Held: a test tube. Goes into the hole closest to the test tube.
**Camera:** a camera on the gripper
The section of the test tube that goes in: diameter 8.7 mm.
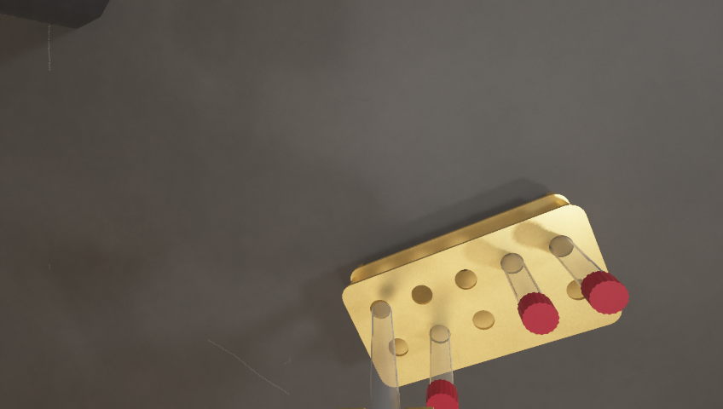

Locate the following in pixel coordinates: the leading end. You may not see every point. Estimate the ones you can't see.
[381, 310]

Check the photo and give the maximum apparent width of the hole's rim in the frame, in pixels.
21 px

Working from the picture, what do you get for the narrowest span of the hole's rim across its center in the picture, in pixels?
19 px

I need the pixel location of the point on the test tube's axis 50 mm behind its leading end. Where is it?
[384, 384]

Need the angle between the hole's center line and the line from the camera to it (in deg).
28°

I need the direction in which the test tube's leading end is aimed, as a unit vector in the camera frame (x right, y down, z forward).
[0.04, -0.22, 0.98]

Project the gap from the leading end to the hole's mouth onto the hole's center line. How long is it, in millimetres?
9.0 mm

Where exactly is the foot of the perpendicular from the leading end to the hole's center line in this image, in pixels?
[377, 319]

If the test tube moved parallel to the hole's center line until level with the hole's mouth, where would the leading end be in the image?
[383, 301]

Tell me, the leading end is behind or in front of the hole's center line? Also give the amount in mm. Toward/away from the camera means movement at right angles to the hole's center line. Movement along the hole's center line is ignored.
in front, 4.4 mm

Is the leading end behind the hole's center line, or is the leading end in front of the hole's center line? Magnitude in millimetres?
in front, 4.4 mm

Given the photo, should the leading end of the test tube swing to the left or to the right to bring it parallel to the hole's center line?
right

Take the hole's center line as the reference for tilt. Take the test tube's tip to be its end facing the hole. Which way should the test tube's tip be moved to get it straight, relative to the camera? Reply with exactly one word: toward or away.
toward

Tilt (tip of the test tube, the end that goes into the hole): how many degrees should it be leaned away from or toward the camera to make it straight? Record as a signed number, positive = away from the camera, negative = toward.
-2°
